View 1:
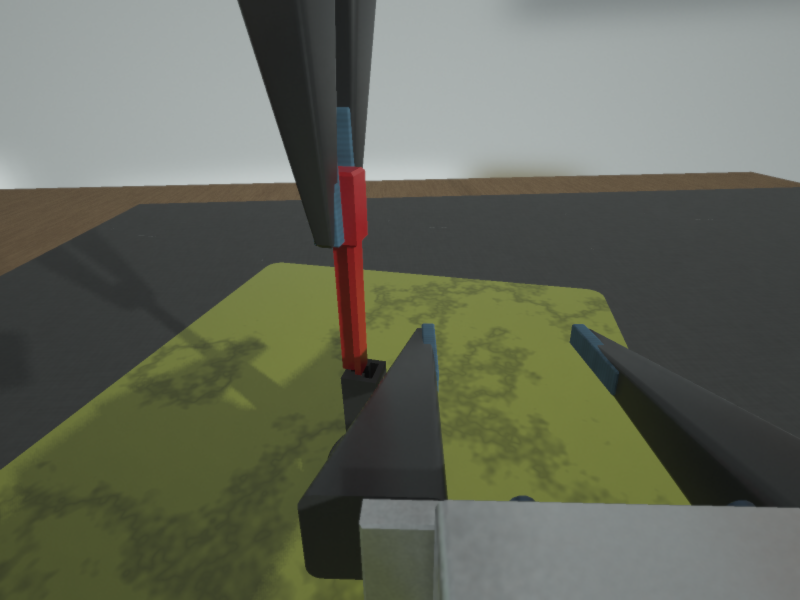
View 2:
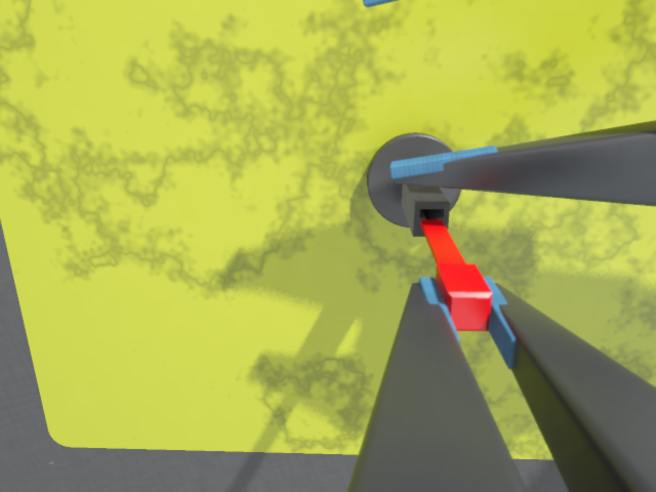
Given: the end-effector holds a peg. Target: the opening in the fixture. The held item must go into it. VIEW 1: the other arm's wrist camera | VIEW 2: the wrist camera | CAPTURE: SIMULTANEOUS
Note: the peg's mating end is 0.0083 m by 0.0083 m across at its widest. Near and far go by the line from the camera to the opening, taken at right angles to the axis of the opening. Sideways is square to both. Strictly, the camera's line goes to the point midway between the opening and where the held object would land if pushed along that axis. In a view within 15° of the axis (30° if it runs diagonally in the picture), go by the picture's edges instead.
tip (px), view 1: (354, 367)
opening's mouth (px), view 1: (363, 369)
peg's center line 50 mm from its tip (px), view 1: (346, 246)
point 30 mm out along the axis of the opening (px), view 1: (359, 301)
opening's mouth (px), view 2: (431, 220)
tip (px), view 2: (430, 229)
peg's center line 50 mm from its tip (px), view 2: (452, 277)
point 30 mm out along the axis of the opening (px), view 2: (444, 245)
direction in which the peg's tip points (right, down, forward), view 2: [0.06, -0.33, 0.94]
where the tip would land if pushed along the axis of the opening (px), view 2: (430, 229)
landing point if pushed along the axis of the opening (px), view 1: (354, 368)

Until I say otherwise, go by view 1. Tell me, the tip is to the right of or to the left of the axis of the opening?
left

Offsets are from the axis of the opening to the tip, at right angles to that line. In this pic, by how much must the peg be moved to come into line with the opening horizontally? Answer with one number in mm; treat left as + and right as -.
-3.7 mm

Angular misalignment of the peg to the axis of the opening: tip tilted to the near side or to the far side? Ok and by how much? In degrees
0°

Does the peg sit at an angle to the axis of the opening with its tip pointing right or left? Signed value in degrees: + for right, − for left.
0

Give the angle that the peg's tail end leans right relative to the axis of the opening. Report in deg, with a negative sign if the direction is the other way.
0

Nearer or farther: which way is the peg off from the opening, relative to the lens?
Farther

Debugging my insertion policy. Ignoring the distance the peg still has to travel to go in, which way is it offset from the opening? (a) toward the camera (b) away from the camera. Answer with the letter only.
b
